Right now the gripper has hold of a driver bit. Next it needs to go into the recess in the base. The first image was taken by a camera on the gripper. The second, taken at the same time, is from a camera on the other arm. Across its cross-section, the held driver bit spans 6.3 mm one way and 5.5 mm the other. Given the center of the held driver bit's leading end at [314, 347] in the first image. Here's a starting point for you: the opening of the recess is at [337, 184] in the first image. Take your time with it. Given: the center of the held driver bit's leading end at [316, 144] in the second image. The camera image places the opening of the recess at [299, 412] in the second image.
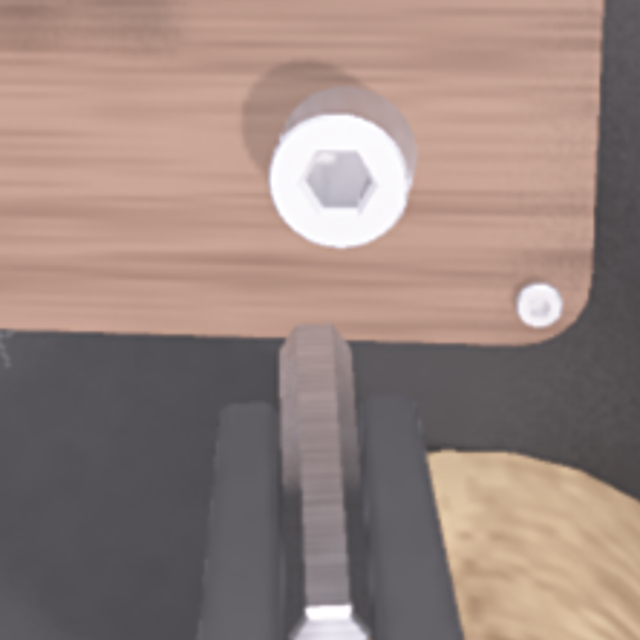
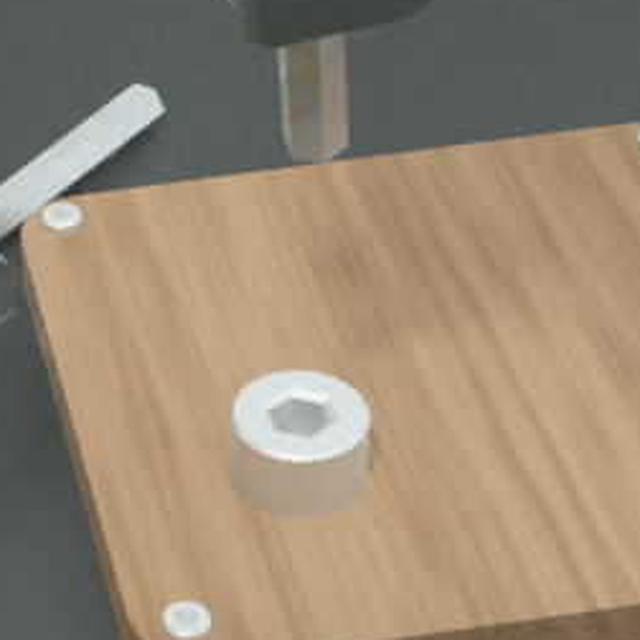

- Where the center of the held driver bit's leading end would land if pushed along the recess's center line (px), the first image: [363, 188]
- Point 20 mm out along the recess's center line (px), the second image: [306, 261]
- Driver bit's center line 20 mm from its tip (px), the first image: [322, 486]
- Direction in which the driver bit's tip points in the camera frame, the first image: [-0.02, -0.64, 0.77]

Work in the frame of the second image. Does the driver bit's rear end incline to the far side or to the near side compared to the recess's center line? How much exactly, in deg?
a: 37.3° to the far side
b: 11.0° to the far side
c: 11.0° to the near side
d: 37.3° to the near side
c
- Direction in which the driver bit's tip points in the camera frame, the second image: [0.17, 0.63, 0.76]
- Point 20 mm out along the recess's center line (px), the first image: [310, 266]
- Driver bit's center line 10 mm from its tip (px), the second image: [312, 67]

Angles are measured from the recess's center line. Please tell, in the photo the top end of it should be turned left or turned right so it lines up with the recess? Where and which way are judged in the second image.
right

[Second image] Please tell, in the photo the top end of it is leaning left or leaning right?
left

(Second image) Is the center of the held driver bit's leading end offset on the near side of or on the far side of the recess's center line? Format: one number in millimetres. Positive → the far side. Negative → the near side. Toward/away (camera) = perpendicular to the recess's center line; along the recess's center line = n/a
-2.6

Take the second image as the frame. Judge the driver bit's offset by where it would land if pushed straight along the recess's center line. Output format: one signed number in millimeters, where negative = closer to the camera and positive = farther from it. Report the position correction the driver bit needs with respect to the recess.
2.6
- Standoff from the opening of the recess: 36.0 mm
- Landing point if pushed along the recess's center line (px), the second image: [302, 428]

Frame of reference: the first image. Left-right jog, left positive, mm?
2.6 mm

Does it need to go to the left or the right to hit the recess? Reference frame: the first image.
left

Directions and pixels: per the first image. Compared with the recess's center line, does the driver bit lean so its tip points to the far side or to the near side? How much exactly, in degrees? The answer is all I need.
3.8° to the near side

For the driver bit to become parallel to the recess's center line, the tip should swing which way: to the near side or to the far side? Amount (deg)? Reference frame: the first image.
3.8° to the far side
